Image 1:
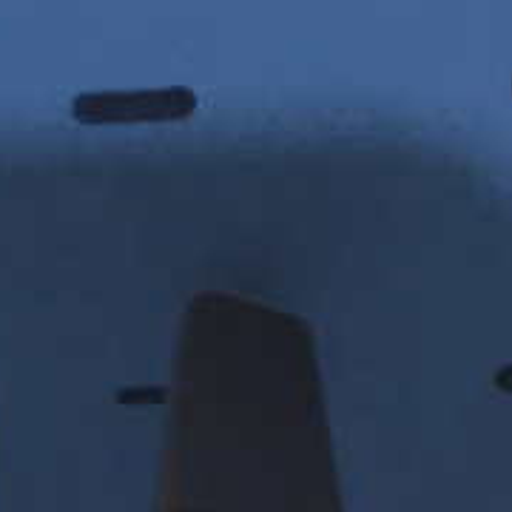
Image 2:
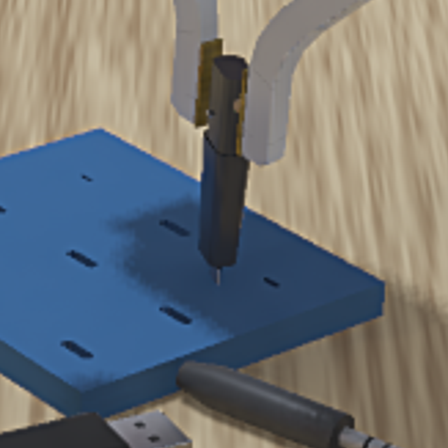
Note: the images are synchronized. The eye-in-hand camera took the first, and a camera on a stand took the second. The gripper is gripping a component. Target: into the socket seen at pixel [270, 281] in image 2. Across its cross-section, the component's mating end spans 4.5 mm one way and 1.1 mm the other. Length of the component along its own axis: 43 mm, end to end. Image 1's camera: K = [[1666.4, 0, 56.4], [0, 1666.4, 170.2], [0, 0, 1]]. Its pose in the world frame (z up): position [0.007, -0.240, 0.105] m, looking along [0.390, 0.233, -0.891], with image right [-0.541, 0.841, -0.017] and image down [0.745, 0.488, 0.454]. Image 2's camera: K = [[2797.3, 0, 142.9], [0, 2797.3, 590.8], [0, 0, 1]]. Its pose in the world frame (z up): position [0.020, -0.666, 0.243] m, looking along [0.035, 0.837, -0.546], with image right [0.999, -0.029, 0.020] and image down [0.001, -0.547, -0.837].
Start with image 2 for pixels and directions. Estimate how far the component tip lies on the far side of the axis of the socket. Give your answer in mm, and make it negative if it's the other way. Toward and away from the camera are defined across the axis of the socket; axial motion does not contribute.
0.0
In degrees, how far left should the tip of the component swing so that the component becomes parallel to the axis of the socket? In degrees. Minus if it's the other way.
-2.6
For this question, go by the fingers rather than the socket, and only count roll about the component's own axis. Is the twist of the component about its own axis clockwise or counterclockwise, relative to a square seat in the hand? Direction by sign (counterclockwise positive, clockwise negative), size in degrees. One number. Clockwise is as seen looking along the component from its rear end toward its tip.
-21.0
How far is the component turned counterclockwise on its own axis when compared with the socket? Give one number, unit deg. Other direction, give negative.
-21.0
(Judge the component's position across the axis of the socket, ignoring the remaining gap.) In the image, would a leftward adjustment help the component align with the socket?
No
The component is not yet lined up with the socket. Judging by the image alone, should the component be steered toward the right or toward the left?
Toward the right
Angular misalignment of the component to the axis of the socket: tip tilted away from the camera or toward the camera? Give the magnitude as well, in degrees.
3.5 degrees away
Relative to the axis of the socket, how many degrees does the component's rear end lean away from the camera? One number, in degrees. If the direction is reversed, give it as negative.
-3.5
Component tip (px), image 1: (243, 299)
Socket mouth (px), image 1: (149, 395)
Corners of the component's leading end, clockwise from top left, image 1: (215, 283), (276, 302), (270, 315), (210, 296)
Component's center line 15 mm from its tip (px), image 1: (244, 429)
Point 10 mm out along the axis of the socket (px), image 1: (154, 483)
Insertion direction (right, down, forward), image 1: [0.02, -0.45, 0.89]
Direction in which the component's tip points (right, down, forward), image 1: [0.09, -0.45, 0.89]
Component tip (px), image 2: (215, 278)
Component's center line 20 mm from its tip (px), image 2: (223, 183)
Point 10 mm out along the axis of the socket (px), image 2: (272, 233)
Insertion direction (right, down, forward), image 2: [-0.02, 0.84, 0.55]
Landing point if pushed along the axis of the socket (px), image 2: (215, 279)
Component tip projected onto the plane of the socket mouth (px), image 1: (243, 297)
